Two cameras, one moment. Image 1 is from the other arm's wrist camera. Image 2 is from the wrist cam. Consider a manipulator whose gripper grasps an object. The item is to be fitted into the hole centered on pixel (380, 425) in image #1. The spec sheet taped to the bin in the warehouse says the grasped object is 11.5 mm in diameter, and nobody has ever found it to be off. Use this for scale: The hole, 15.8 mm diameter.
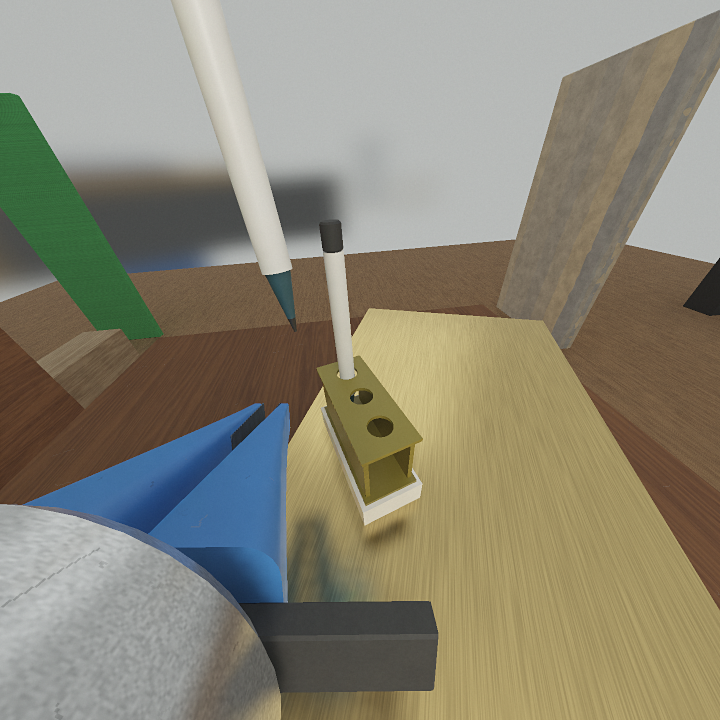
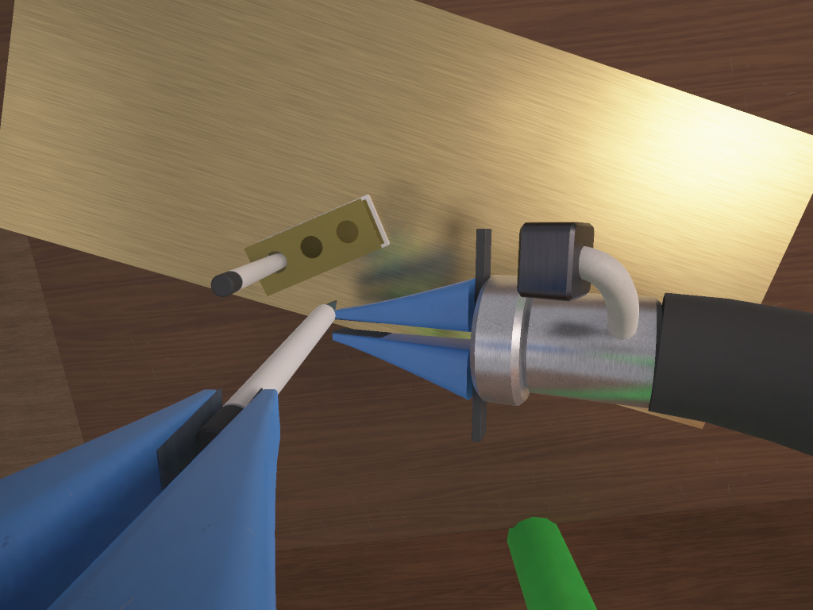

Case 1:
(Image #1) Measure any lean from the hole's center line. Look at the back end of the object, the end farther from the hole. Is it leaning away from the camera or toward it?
Away
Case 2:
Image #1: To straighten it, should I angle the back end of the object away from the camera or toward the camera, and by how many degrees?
Toward the camera, 6 degrees
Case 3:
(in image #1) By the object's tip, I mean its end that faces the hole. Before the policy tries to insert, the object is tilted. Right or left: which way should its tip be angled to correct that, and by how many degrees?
Left, 4 degrees
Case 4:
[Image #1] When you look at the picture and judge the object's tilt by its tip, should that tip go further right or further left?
The tip should go further left.
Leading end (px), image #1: (295, 331)
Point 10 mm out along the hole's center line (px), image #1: (379, 414)
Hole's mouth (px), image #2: (347, 231)
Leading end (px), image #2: (336, 301)
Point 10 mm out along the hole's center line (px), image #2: (345, 232)
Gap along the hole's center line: 66 mm
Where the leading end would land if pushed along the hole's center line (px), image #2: (349, 282)
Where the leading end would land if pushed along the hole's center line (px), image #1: (319, 429)
